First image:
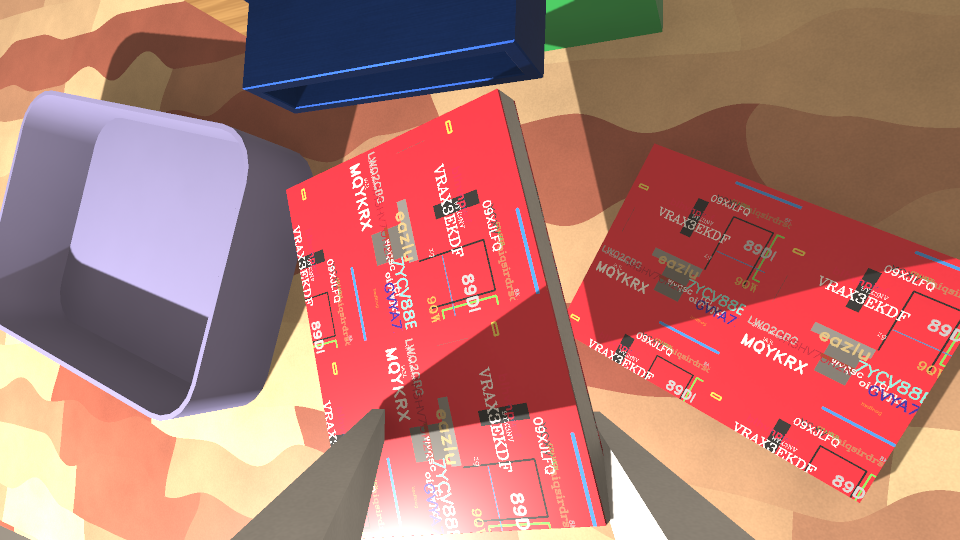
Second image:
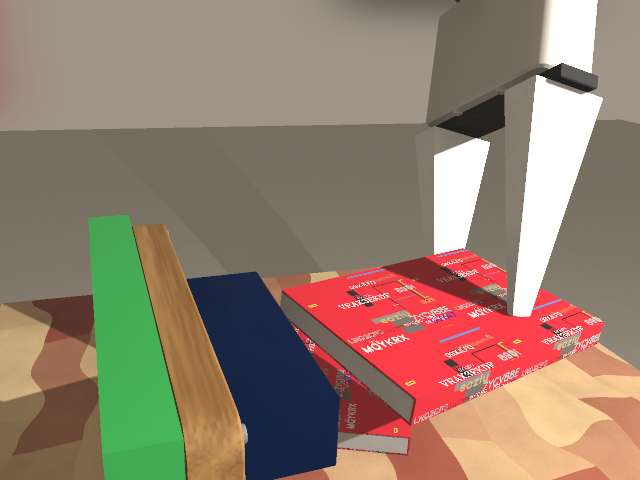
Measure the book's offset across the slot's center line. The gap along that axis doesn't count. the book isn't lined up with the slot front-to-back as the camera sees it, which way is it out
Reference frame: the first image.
back, away from the camera
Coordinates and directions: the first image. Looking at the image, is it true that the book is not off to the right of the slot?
No
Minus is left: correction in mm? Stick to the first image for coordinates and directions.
-3 mm
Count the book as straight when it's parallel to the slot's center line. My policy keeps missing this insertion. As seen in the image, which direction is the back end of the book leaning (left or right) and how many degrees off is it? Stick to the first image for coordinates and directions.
Right, 14 degrees
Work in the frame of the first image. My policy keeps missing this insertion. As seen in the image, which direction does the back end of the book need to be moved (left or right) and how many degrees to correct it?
Left, 14 degrees
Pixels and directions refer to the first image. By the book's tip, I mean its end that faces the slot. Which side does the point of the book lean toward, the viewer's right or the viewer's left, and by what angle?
The viewer's left, 14°
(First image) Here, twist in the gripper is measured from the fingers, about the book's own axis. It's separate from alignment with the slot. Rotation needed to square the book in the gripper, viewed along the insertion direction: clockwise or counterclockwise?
Clockwise
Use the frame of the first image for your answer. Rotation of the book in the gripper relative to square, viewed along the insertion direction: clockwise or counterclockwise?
Counterclockwise
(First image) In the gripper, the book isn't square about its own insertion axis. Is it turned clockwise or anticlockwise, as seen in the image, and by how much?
anticlockwise, 30°
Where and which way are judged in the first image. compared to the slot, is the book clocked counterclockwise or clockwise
counterclockwise
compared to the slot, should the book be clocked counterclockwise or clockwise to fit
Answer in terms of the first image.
clockwise
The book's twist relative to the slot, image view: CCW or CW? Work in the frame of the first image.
CCW
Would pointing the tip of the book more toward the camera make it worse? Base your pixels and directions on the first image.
No
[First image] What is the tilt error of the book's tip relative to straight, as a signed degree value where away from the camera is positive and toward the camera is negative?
+8°
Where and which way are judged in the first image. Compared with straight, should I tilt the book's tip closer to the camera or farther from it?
Closer to the camera.
